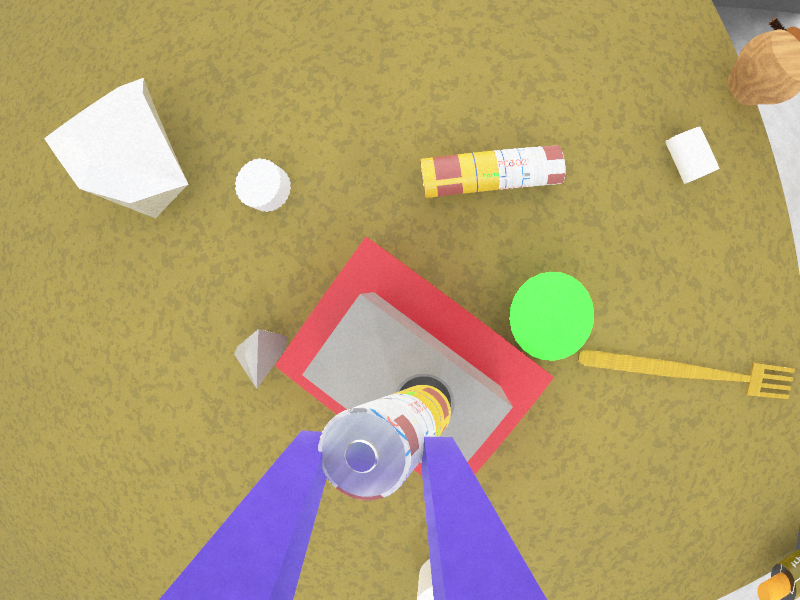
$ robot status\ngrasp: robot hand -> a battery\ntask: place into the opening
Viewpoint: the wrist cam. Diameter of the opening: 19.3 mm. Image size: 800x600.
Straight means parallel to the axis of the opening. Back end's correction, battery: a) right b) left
a
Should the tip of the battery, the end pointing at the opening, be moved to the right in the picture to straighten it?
No
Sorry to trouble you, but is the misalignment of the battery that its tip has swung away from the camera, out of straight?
Yes
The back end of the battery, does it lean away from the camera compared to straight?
No
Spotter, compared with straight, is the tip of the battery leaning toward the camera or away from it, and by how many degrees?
Away from the camera, 8°
